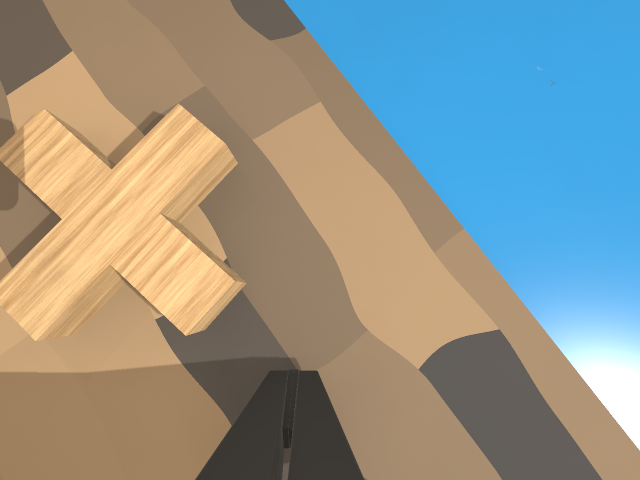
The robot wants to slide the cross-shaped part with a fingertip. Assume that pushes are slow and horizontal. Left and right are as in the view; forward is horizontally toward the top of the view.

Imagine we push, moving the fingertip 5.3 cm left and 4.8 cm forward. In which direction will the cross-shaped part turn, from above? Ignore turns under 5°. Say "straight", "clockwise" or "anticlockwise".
straight

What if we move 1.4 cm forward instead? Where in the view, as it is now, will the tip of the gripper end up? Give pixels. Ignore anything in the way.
(294, 340)

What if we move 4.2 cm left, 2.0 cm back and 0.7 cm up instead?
(173, 441)

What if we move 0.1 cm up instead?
(294, 379)

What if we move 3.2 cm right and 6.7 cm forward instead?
(373, 208)

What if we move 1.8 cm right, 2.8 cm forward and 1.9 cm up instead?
(342, 304)

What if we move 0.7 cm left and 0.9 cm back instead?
(276, 404)
